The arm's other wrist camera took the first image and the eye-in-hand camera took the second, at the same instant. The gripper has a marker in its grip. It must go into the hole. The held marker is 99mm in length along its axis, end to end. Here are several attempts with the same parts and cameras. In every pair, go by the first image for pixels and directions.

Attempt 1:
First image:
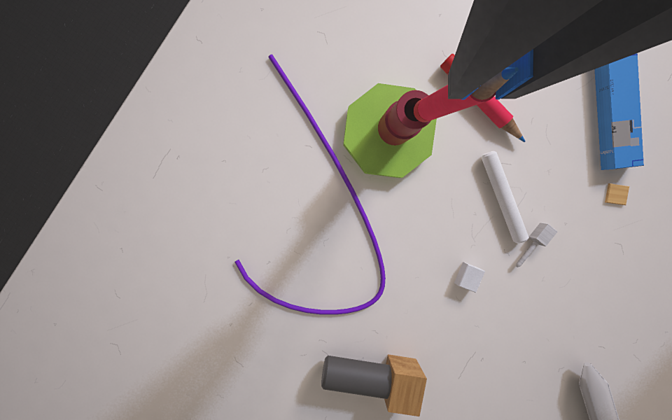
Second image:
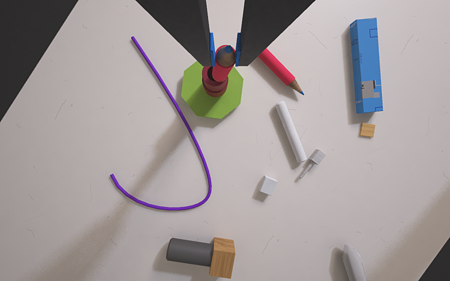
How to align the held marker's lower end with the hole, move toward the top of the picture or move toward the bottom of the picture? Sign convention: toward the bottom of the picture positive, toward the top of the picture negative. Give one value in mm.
-1.7
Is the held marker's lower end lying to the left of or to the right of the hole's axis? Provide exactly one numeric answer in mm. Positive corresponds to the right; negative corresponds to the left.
4.5
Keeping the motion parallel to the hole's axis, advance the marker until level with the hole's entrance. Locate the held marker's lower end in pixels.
(422, 112)

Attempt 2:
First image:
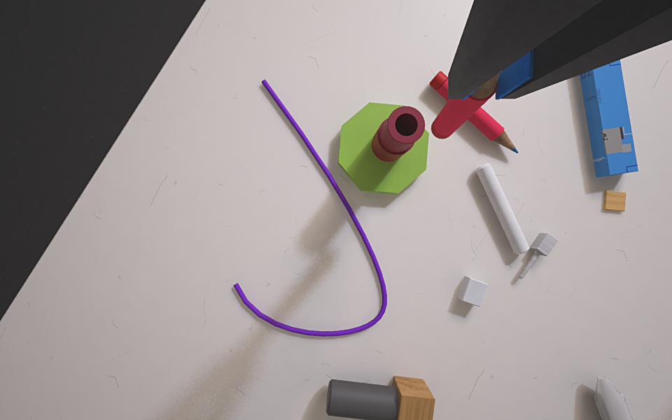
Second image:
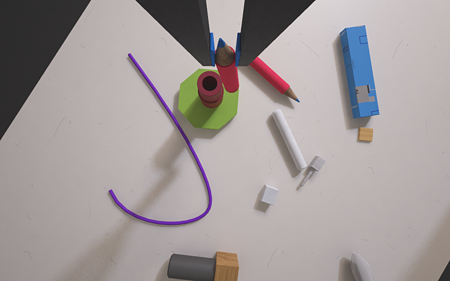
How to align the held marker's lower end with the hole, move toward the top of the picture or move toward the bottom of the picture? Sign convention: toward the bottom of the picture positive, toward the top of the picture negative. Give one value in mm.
-4.0
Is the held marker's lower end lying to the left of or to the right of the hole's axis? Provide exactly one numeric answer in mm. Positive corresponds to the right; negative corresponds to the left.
21.5
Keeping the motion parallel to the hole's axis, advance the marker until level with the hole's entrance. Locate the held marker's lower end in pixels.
(438, 130)

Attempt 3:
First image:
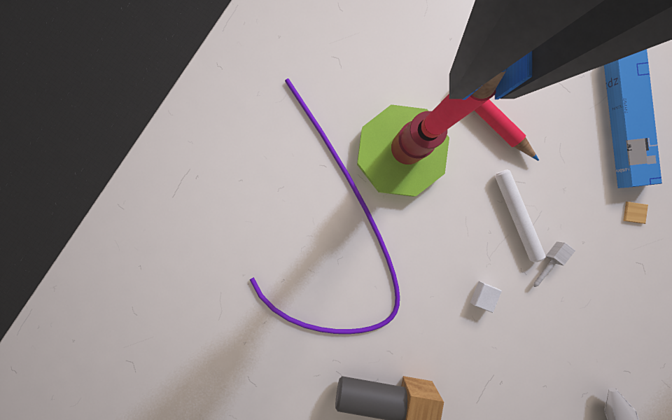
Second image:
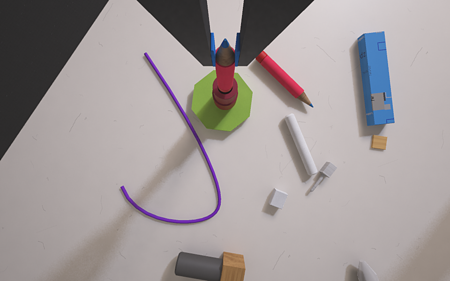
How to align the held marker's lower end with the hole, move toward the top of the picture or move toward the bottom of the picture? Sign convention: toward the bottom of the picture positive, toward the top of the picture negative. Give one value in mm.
0.0
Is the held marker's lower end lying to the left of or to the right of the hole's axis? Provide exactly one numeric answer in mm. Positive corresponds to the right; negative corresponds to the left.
0.0
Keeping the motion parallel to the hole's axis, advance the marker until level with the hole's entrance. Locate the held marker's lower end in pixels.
(429, 129)

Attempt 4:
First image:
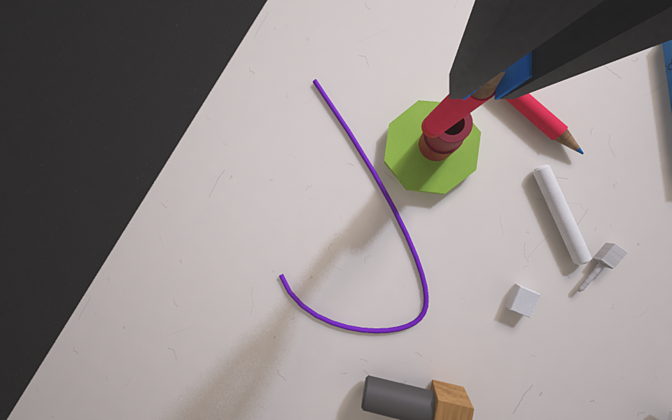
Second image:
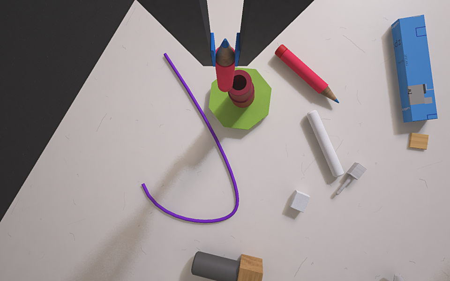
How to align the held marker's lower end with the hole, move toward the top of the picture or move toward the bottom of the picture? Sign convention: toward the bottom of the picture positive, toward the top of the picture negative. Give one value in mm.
-2.1
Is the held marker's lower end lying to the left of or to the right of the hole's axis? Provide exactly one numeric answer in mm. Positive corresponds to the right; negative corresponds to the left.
-13.1
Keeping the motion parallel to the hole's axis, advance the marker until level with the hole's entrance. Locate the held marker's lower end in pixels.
(431, 127)

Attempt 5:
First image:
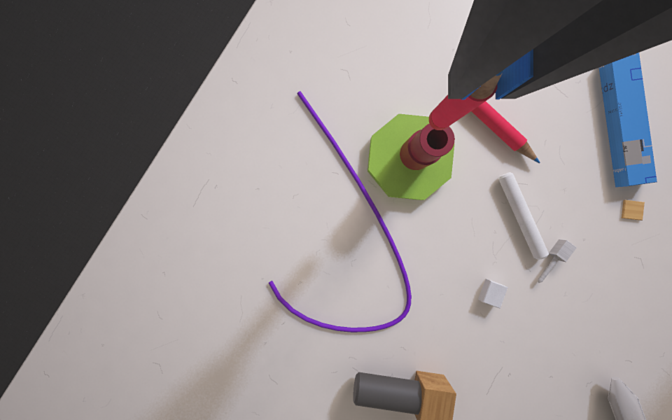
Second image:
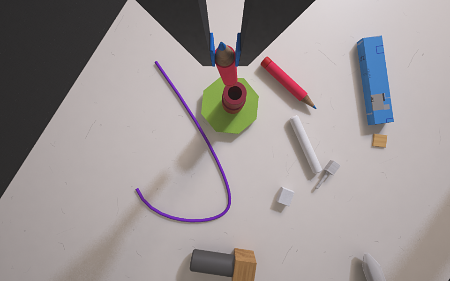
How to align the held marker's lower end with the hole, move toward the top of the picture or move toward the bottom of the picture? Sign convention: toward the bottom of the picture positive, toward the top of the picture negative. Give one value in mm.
7.8
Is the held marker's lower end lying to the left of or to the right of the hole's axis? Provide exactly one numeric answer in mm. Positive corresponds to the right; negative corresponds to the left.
-5.6
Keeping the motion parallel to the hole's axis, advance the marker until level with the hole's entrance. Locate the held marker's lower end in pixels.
(429, 128)
